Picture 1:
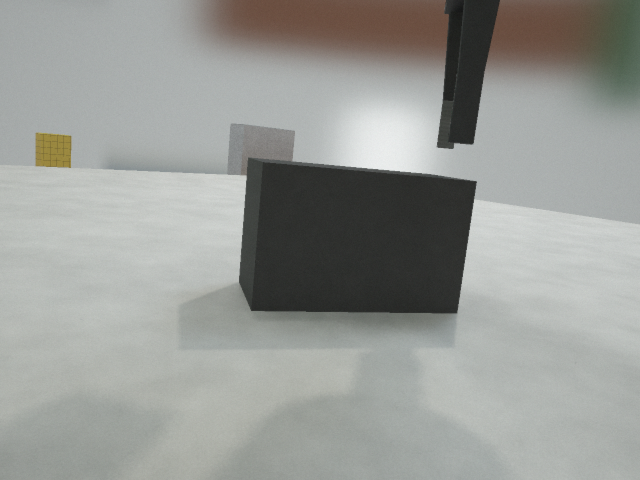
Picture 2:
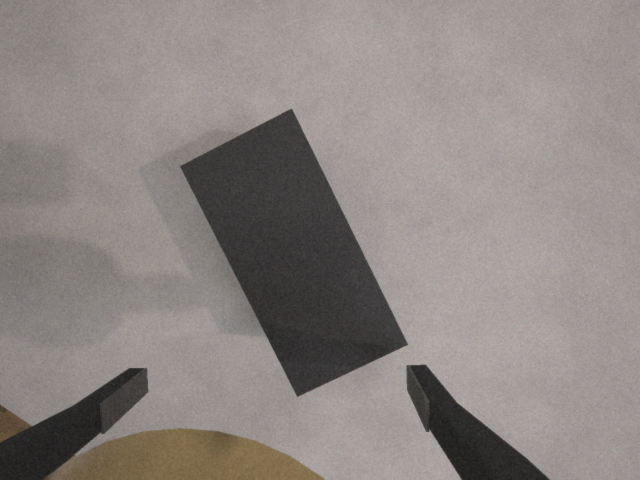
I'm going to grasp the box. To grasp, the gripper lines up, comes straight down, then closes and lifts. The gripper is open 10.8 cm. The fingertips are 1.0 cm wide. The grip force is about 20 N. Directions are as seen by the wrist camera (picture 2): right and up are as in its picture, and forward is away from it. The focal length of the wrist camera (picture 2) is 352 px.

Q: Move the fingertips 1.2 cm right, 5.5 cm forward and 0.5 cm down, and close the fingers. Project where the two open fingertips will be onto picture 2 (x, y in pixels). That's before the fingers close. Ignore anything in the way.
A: [215, 350] and [403, 348]

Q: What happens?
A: It slips out as the fingers close.

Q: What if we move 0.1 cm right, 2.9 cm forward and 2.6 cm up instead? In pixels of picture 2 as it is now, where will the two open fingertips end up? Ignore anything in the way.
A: [177, 305] and [393, 302]

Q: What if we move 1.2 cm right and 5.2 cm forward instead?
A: [214, 343] and [405, 340]

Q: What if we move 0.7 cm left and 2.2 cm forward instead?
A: [154, 362] and [379, 359]

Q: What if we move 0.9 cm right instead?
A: [169, 379] and [428, 377]
